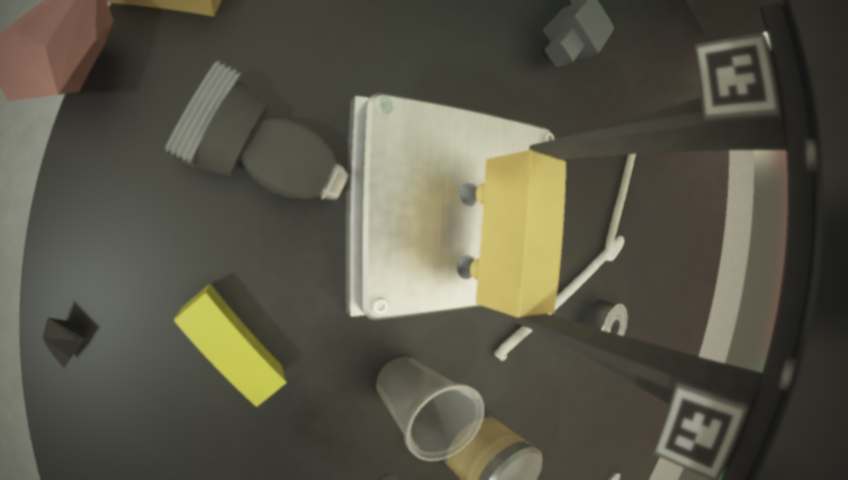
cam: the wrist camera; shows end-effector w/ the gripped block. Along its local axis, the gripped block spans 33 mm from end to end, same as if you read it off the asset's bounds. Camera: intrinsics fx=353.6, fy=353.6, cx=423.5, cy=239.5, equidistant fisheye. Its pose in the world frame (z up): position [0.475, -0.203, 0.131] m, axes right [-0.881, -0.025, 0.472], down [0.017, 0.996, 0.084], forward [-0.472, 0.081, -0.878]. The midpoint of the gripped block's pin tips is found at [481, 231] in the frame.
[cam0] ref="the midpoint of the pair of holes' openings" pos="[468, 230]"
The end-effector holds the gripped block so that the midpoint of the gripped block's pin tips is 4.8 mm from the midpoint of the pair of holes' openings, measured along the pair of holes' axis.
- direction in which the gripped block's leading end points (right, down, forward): [-0.48, -0.05, 0.88]
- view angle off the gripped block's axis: 38°
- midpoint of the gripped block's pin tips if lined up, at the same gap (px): [475, 231]
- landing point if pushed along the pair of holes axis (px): [474, 230]
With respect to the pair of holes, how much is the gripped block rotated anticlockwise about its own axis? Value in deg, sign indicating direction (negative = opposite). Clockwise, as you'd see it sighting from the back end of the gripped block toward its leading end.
-4
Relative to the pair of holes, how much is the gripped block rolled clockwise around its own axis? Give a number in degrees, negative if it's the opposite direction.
4
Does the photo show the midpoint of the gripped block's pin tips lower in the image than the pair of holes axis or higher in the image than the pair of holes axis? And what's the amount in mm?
higher, 0.3 mm
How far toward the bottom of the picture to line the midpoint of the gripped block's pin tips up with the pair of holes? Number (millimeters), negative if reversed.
0.3
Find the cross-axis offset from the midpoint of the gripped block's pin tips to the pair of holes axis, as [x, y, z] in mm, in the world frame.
[2.7, 0.0, 0.0]
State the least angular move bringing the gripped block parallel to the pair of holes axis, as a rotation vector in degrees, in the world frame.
[-2, 0, 0]
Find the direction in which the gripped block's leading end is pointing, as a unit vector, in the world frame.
[0.01, 0.03, -1.00]
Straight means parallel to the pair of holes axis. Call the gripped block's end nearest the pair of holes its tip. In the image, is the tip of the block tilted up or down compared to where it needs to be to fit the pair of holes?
down
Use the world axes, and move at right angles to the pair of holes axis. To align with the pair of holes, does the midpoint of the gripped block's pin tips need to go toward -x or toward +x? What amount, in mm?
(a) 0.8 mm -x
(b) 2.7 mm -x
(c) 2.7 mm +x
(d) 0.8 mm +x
c
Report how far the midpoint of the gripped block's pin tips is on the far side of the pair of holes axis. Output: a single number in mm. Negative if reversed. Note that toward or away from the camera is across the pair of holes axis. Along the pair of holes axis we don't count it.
2.7
